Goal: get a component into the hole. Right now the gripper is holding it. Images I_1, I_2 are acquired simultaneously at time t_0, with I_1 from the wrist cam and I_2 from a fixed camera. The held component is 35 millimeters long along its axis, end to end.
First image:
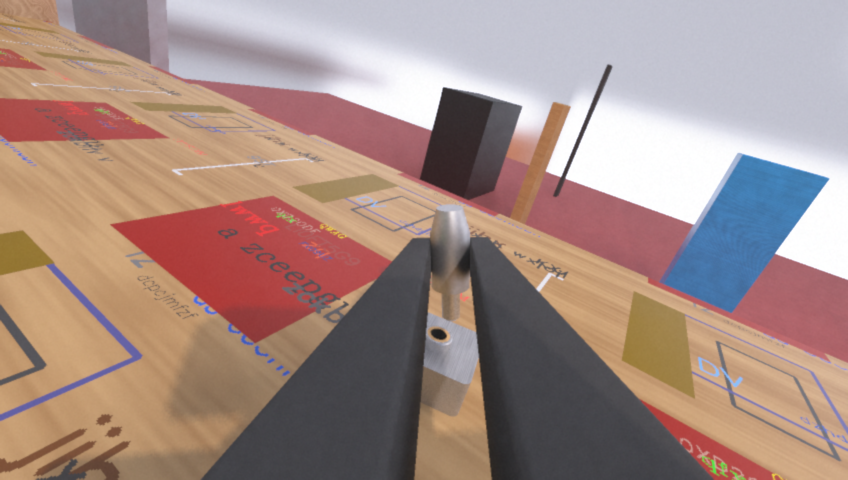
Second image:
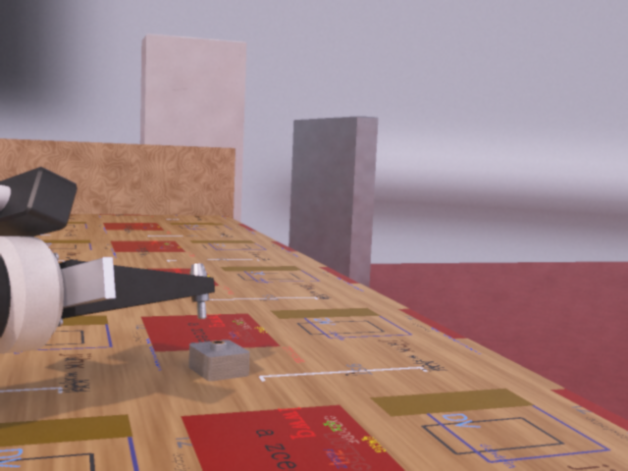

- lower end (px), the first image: [450, 318]
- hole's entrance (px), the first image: [438, 334]
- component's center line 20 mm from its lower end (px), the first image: [450, 257]
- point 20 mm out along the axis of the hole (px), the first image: [454, 287]
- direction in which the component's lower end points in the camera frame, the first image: [0.03, 0.94, 0.34]
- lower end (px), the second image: [202, 318]
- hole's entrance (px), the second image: [218, 342]
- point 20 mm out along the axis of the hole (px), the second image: [219, 312]
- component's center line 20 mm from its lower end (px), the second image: [199, 287]
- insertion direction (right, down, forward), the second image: [-0.04, 0.99, 0.12]
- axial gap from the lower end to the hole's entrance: 17 mm
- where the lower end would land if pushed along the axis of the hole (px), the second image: [201, 345]
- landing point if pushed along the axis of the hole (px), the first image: [436, 360]
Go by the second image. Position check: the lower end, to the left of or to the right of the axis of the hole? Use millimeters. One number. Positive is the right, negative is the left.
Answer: -10
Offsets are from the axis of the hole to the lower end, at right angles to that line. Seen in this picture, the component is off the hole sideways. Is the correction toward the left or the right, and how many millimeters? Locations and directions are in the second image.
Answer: Toward the right, 10 mm
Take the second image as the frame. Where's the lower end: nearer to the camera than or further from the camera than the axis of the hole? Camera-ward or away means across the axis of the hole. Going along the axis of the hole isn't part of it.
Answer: nearer
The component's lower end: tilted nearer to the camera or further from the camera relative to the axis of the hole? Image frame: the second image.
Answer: nearer
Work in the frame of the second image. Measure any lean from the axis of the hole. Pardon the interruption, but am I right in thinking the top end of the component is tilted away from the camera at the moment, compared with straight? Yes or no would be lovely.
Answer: Yes
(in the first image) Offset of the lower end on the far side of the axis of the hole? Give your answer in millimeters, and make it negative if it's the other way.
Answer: -13
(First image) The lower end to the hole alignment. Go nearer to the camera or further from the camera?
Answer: further
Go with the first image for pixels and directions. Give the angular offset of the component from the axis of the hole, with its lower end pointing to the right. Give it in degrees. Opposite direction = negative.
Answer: 17
